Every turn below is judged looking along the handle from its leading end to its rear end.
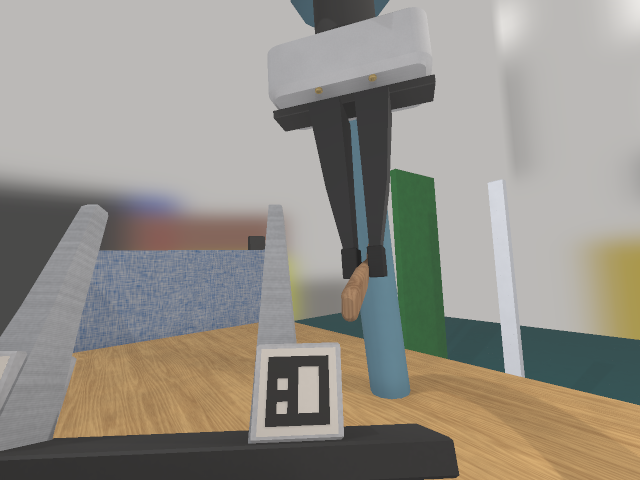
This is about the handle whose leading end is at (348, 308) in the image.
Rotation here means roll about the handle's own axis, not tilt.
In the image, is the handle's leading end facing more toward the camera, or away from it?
Toward

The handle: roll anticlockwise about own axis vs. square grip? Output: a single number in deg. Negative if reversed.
-6
